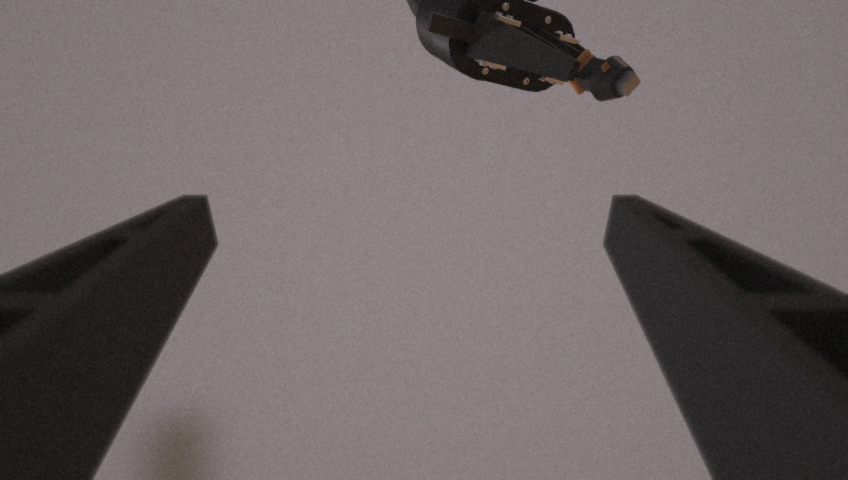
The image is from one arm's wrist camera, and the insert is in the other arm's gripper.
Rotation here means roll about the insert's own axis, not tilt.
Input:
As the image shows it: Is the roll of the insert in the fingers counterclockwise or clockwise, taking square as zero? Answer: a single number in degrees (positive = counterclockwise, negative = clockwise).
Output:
-30.8
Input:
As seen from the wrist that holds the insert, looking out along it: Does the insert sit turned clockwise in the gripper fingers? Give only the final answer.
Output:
no
